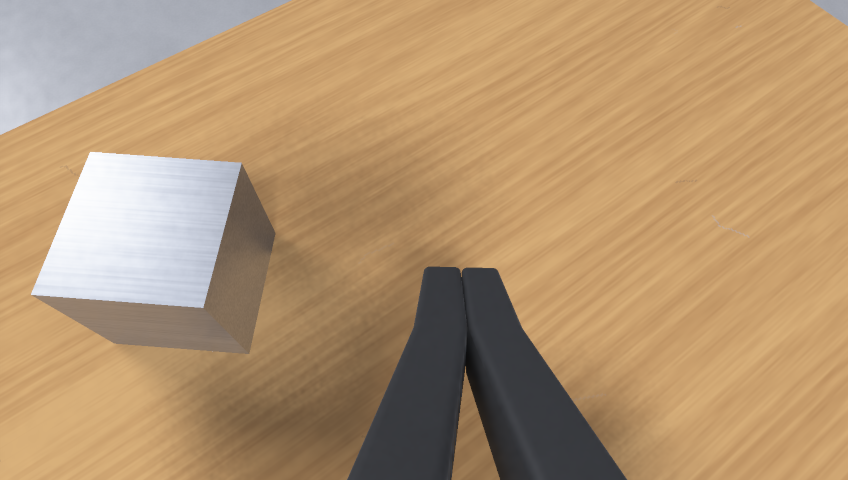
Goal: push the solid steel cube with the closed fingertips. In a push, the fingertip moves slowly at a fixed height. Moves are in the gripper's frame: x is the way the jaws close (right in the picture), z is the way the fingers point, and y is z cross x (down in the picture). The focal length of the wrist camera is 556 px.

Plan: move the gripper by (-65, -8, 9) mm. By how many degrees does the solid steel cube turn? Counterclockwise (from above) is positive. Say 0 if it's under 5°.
0

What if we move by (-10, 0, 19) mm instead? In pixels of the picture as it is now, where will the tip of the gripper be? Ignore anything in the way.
(419, 255)

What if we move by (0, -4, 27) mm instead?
(455, 231)

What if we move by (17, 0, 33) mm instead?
(511, 237)

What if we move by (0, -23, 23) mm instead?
(459, 169)
